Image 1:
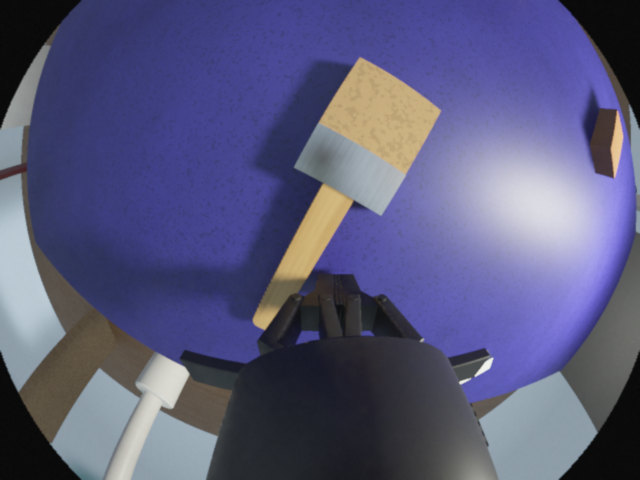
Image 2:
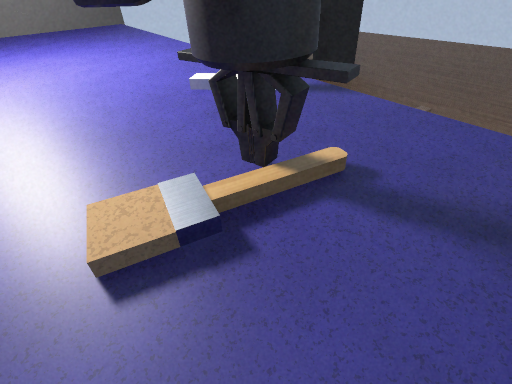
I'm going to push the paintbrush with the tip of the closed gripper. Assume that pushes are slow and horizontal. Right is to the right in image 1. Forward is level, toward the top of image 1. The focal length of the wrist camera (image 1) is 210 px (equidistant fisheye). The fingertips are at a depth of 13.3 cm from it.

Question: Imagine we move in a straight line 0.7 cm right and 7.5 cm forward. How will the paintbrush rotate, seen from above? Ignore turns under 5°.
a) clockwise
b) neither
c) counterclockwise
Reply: b
